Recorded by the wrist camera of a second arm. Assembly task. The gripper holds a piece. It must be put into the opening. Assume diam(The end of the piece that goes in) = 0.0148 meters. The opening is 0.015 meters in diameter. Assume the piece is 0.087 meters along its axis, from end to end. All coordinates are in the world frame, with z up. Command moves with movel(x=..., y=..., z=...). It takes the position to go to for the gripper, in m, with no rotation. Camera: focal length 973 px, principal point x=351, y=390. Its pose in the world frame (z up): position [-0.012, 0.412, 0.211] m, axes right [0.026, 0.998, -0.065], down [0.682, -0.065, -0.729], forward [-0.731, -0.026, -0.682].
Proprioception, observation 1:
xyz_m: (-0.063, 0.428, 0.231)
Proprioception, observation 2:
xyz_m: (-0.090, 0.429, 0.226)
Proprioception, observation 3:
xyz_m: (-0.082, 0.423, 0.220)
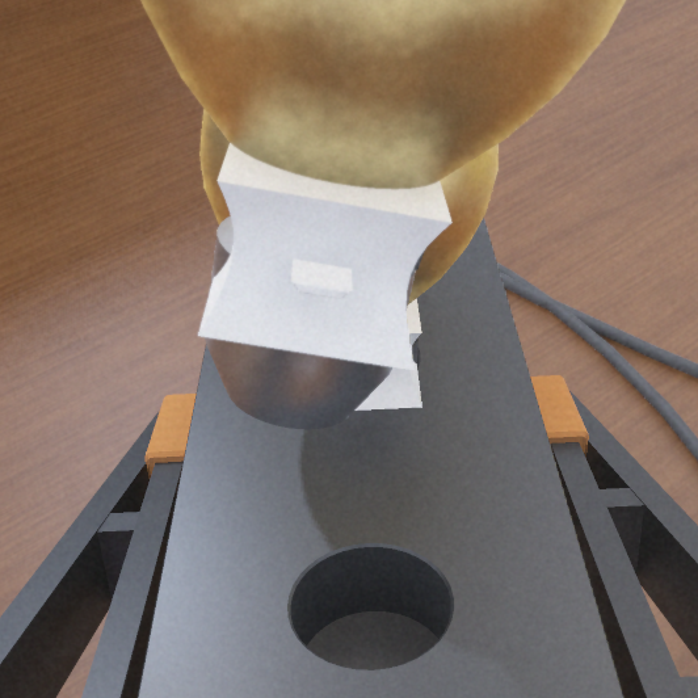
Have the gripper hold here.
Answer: movel(x=-0.082, y=0.423, z=0.220)
